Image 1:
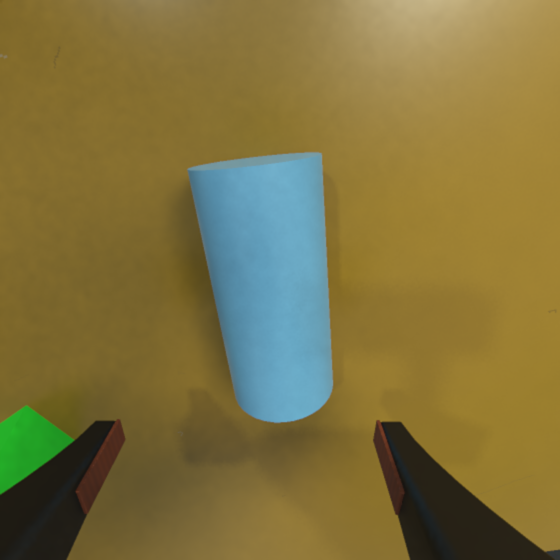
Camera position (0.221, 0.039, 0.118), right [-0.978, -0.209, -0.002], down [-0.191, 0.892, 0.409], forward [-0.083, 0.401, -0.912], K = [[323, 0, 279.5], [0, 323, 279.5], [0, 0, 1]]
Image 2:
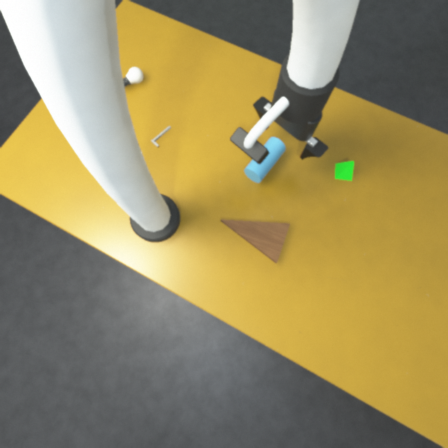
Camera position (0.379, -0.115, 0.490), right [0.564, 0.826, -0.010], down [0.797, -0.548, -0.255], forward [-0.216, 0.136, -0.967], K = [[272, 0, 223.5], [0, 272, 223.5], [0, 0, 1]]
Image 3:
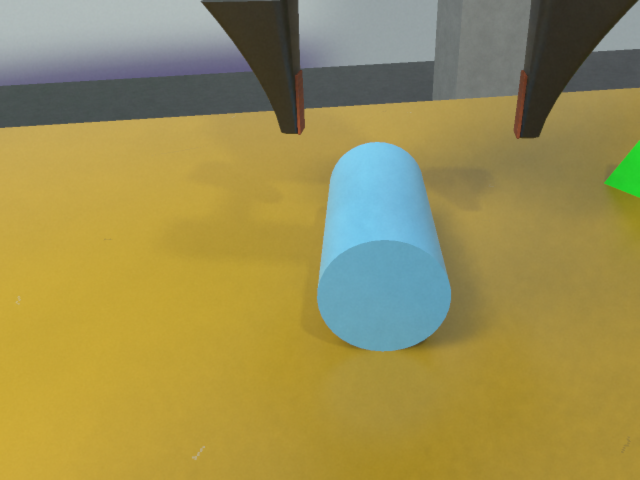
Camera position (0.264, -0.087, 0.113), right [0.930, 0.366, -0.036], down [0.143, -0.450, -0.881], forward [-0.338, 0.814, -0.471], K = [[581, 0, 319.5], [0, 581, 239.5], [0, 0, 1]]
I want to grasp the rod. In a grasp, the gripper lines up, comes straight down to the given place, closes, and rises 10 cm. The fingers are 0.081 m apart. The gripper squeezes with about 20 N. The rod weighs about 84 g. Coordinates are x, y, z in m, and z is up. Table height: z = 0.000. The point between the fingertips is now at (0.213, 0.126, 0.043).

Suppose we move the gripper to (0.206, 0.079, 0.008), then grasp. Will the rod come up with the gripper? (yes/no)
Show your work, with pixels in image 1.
Open fingertips: (186, 262) and (410, 262)
Their height above the table: 0.008 m
Way in: clear.
The fingers overlap it by 0.030 m from their tips.
Width at the pads: 0.037 m
Once gripped, the pads press on it head-on.
Weight: about 84 g
Center of mass: (271, 288), 0.005 m horizontally from the middle of where it's gripped
The pads can hold that.
Answer: yes

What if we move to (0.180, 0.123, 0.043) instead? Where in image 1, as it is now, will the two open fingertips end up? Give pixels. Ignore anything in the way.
(224, 437) and (471, 438)

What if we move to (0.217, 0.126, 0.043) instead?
(108, 427) and (360, 427)
